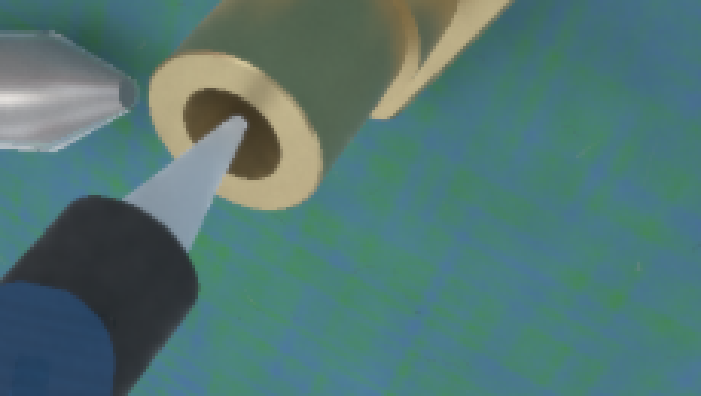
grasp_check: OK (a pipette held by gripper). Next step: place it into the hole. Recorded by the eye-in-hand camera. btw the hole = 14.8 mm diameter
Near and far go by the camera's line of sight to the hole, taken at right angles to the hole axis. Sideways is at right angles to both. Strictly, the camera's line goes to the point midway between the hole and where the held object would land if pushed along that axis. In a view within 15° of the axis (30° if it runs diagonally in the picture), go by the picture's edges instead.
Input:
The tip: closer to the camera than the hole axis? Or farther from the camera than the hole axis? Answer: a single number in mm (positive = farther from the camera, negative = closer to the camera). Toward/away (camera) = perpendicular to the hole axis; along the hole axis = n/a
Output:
-4
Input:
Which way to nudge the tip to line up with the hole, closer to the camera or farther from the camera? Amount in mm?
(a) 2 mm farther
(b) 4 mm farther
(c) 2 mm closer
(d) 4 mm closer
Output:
b
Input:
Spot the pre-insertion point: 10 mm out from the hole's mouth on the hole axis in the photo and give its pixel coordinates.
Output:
(191, 182)
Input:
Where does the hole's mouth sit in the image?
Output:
(231, 134)
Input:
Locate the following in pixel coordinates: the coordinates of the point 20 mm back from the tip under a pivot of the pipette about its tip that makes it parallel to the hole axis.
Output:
(153, 222)
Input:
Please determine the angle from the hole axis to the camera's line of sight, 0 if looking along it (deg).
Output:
51.1
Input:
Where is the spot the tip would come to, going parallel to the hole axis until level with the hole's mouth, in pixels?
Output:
(243, 117)
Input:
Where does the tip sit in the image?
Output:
(239, 122)
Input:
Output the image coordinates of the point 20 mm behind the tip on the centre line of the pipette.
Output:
(158, 221)
